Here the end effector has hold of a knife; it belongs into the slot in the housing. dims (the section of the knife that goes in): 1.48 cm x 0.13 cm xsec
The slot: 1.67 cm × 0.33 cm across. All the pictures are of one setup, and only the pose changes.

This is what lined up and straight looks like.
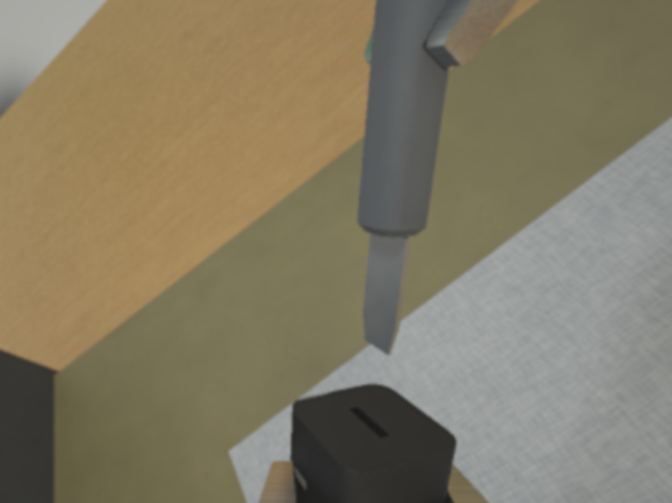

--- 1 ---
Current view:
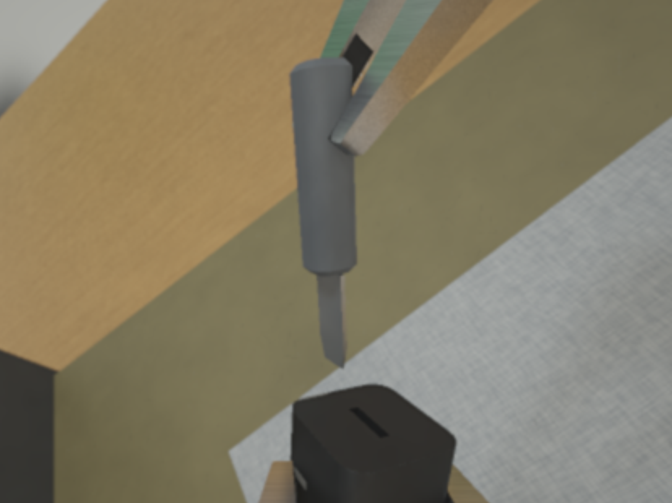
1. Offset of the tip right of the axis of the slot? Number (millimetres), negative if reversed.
-12.3

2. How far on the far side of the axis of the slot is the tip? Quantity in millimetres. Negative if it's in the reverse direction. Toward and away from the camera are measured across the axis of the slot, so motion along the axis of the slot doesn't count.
+21.6

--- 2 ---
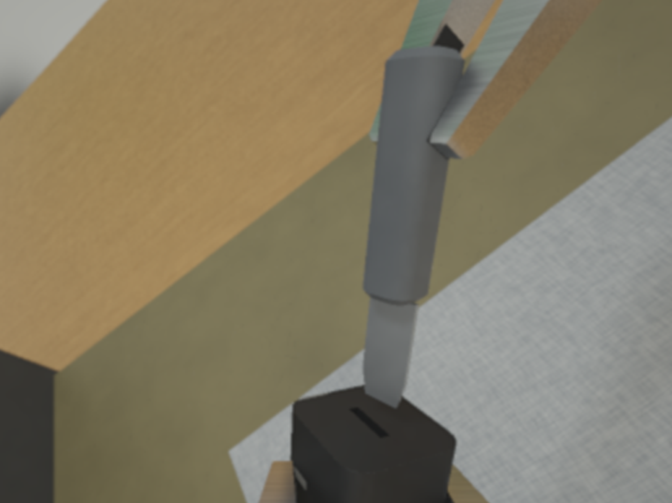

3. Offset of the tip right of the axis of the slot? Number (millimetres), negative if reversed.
+2.7

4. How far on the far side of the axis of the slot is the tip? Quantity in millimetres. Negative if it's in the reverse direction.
+2.0

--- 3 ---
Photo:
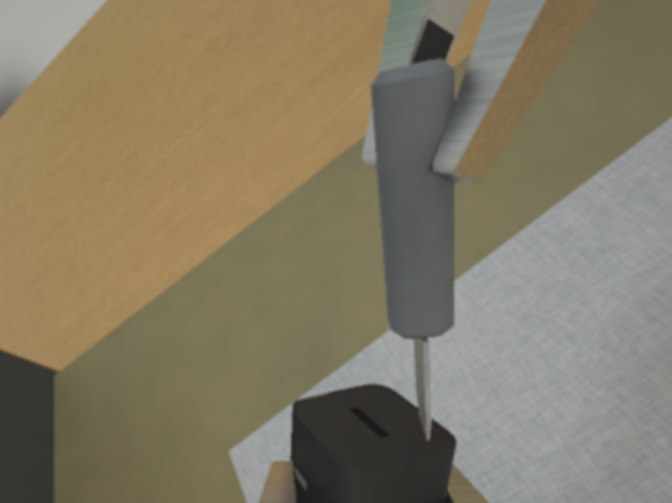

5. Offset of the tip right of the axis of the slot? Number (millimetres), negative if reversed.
+15.4

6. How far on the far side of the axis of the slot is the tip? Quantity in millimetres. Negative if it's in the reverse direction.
-4.2

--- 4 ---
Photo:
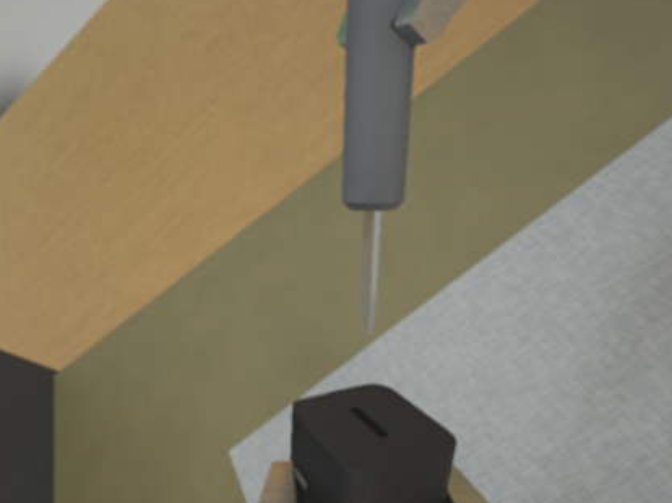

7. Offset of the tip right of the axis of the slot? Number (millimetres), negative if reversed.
-3.6

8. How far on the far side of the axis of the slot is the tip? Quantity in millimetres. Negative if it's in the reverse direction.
+1.5

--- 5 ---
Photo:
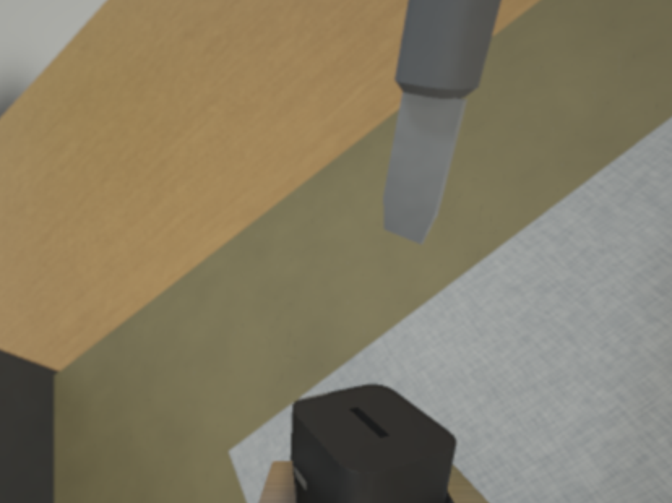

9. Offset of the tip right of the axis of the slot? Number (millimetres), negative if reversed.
+3.1

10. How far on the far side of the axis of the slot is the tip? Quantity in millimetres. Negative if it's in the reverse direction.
-1.2

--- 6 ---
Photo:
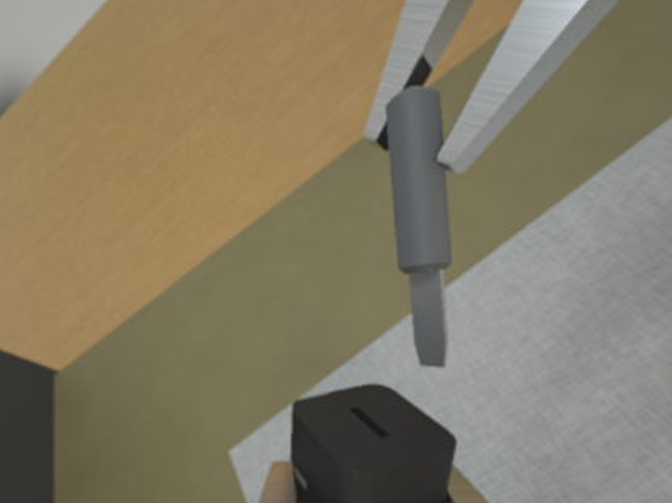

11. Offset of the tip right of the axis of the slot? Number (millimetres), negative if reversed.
+16.7

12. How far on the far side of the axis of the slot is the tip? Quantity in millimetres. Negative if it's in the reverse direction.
+29.0

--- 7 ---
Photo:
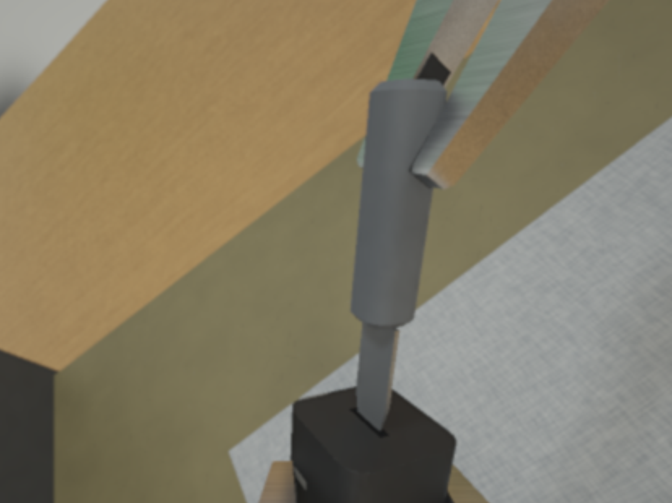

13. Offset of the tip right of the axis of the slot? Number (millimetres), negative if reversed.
+0.1

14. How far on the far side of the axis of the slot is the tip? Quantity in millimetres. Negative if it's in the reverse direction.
-0.1
